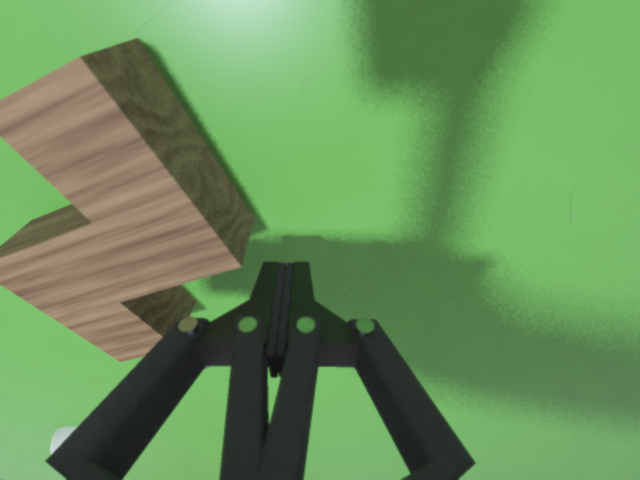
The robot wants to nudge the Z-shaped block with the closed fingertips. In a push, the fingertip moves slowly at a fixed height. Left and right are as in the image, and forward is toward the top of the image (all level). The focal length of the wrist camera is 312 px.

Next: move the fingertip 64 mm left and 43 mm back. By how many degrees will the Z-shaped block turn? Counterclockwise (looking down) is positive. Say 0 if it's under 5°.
-28
